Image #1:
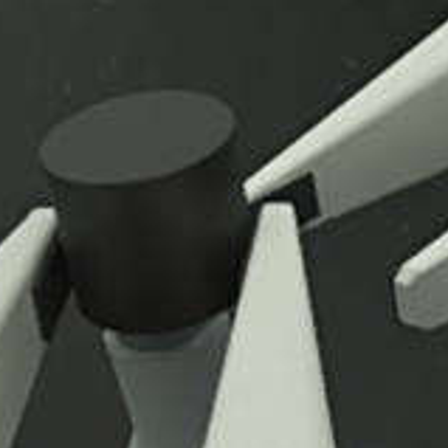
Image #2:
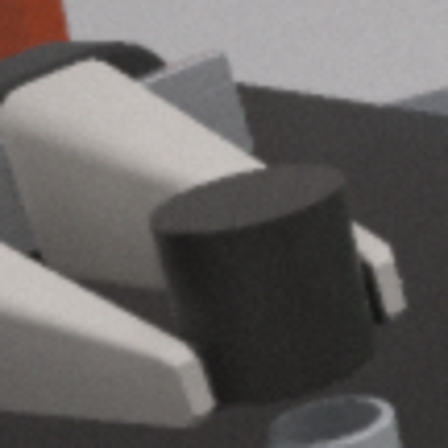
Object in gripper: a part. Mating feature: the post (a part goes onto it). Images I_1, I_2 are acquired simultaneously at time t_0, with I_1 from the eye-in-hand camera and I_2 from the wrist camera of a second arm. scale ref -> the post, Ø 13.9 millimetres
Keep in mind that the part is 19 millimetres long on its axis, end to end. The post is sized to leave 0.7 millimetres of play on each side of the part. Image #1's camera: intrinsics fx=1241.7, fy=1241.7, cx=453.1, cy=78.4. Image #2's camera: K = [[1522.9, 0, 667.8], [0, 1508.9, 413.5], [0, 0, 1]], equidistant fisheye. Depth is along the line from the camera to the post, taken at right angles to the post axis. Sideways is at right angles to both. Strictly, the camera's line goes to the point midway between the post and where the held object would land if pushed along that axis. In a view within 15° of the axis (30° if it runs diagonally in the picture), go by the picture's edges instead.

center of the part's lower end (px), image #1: (169, 280)
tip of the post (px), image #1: (165, 319)
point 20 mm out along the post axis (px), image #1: (121, 174)
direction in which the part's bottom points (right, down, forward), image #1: [0.07, 0.90, 0.44]
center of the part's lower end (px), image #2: (284, 363)
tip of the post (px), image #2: (328, 420)
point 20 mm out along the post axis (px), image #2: (293, 241)
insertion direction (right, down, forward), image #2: [0.10, 0.91, 0.39]
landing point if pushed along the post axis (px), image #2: (297, 424)
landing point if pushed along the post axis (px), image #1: (183, 330)
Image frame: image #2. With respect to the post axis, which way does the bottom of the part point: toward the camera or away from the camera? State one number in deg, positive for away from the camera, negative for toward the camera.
3
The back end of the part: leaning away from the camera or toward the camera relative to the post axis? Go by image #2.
toward
